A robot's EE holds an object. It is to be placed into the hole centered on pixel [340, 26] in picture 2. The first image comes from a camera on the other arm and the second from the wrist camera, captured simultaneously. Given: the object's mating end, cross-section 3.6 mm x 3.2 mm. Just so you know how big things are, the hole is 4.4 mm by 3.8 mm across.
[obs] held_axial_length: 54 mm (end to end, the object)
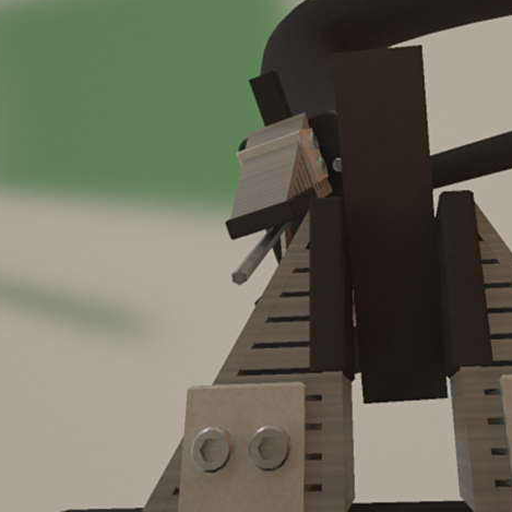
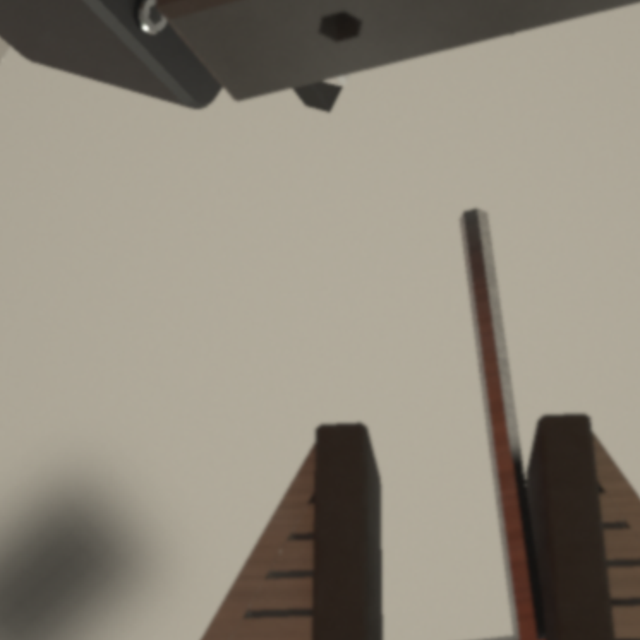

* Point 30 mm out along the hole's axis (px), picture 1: (391, 257)
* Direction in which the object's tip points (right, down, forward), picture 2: [-0.09, -0.94, 0.33]

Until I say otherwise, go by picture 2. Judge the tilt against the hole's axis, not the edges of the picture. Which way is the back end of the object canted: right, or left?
It's canted right.

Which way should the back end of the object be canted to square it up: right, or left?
It should be canted left.
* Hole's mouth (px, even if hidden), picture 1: (396, 293)

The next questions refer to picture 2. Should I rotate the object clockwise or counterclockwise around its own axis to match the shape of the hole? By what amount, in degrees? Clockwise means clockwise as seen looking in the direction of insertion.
2° clockwise
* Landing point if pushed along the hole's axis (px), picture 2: (470, 183)
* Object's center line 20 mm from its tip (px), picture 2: (493, 363)
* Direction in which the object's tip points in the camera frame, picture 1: [-0.07, 0.17, -0.98]
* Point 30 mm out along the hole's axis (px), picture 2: (354, 329)

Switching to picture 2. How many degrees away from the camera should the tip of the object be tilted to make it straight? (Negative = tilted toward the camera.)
-3°

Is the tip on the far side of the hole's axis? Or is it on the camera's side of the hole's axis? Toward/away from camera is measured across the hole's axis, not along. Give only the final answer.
Far side

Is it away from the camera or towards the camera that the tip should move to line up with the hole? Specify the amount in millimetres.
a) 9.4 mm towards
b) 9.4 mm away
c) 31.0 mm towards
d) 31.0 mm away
c
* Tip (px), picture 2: (473, 214)
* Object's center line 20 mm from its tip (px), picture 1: (260, 251)
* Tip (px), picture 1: (238, 278)
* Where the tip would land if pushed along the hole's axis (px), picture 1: (234, 283)

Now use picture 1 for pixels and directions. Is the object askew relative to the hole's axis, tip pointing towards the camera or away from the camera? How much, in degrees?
4° away

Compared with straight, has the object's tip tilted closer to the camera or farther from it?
Farther from the camera.

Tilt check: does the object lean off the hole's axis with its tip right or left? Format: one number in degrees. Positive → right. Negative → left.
-1

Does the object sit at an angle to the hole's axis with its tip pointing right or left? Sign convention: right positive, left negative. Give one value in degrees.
-1

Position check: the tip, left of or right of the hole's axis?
Left

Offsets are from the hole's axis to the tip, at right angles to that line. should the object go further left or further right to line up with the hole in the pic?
further right
